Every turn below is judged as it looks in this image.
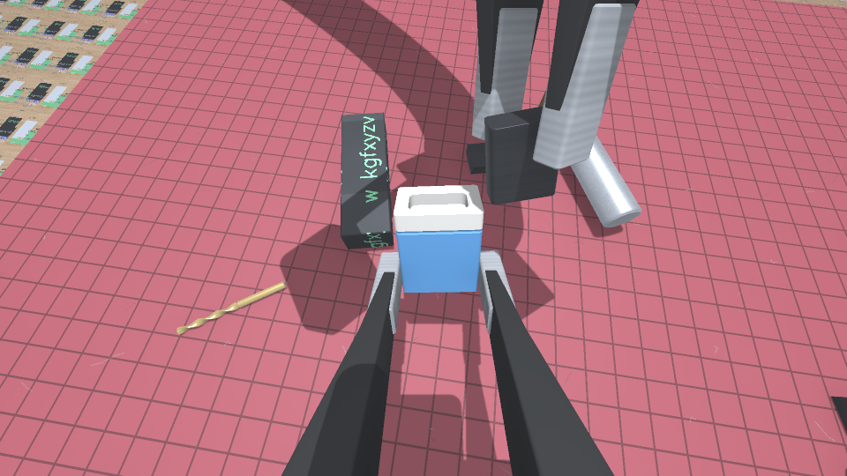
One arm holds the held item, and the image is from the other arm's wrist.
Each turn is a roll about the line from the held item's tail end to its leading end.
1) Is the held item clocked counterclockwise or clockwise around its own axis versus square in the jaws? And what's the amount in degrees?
29.4 degrees clockwise
